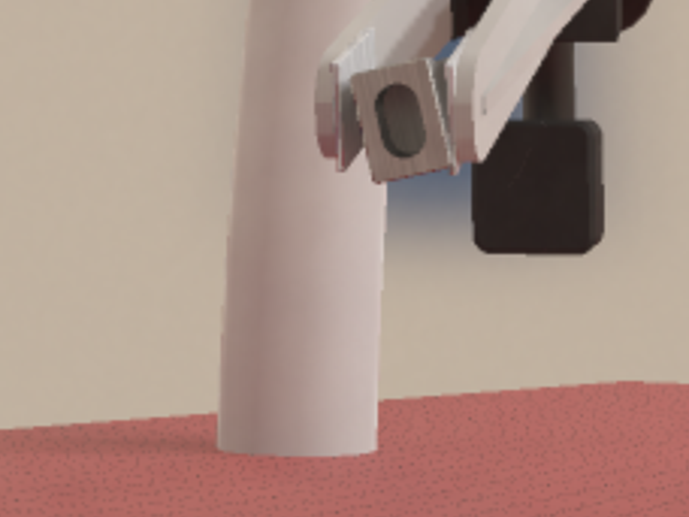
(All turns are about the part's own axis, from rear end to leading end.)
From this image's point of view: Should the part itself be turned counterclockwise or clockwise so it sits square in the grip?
Clockwise
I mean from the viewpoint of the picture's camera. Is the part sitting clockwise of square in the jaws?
No
